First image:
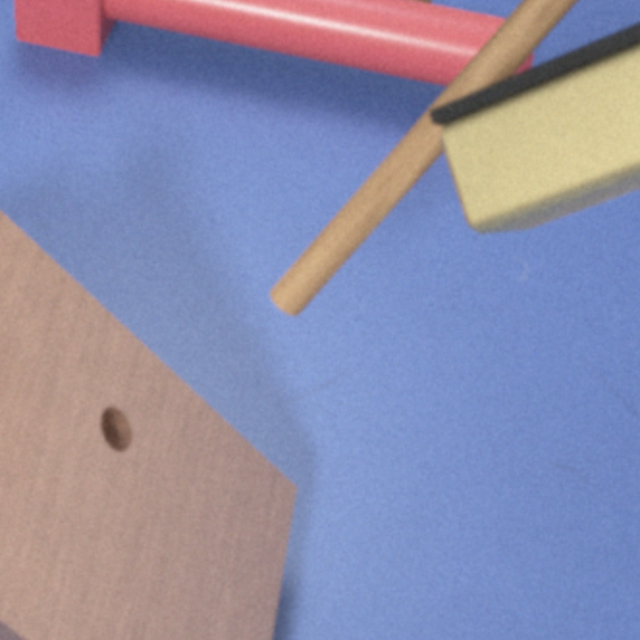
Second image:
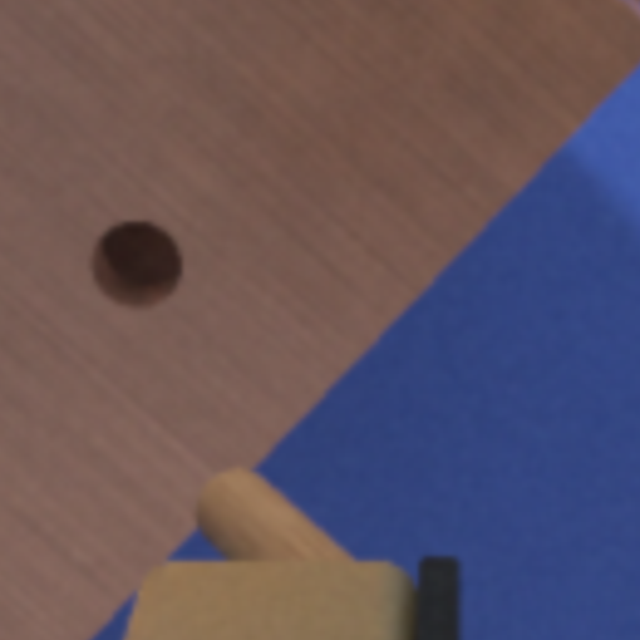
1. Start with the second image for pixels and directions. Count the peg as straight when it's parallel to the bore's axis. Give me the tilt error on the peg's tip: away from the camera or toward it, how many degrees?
Away from the camera, 10°
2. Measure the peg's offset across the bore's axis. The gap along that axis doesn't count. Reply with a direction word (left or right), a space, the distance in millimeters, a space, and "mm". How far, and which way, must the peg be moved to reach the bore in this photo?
left 9.3 mm
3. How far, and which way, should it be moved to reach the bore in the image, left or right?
9.3 mm left
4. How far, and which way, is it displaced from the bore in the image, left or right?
9.3 mm right
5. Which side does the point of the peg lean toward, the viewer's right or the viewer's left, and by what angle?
The viewer's left, 24°
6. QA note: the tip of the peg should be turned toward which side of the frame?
Right
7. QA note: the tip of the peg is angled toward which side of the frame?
Left
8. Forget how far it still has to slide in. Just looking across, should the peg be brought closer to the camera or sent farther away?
closer
